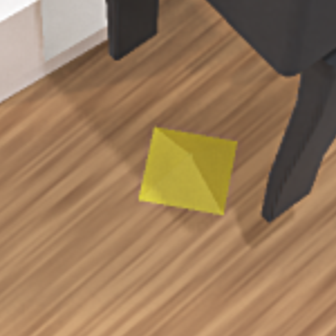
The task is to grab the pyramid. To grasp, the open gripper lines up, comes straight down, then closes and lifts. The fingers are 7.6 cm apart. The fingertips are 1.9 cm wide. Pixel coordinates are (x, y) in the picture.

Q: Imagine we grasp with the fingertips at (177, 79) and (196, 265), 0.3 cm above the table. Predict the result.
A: It slips out of the fingers as they lift.
